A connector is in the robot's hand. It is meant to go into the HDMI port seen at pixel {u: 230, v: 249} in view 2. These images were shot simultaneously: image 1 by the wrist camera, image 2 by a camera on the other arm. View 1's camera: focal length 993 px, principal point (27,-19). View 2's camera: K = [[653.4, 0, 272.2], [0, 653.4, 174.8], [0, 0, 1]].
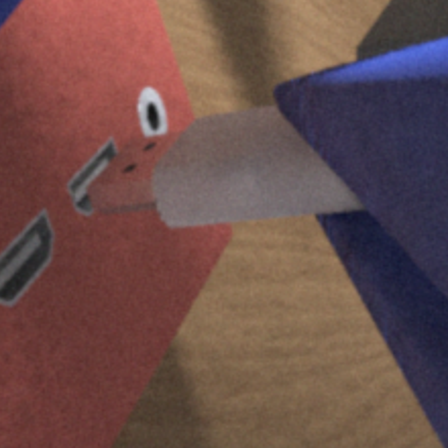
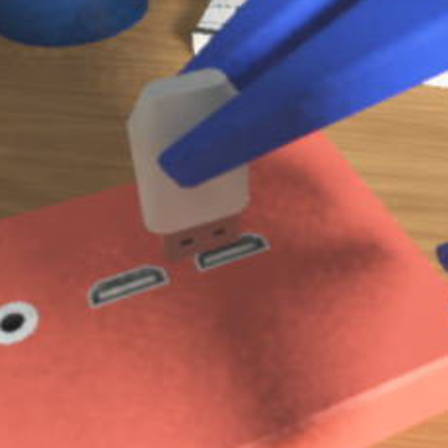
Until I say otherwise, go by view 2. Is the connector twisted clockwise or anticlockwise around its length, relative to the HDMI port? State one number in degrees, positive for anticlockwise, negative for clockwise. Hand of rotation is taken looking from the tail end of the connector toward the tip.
-1
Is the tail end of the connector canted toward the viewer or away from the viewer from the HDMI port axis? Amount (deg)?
0°
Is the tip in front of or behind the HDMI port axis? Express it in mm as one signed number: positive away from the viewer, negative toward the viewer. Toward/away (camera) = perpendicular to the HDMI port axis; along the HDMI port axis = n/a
-7.7
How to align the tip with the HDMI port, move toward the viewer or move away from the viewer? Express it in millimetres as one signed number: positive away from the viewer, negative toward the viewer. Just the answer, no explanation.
7.7
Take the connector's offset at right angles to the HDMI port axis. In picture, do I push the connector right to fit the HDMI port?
Yes
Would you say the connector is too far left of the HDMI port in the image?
Yes
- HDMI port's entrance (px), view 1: (23,260)
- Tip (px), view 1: (114,179)
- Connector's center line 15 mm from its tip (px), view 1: (231,163)
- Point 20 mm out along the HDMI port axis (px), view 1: (175,247)
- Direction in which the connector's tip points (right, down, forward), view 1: [-0.83, 0.22, 0.52]
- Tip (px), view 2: (200,244)
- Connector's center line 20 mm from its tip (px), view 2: (192,164)
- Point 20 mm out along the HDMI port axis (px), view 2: (226,178)
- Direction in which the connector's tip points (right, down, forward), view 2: [-0.01, 0.74, 0.67]
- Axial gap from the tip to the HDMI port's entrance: 10.9 mm
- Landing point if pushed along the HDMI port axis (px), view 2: (203,281)
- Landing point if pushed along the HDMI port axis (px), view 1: (38,188)
